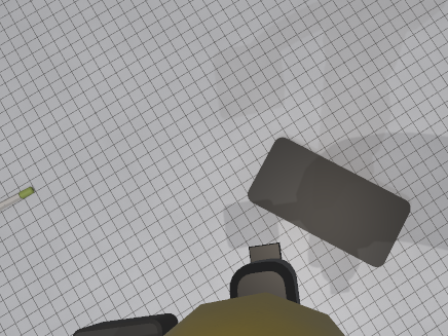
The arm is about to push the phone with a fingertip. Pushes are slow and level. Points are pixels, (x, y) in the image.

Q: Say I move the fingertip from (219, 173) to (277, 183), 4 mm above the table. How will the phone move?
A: It slides along with almost no turn.
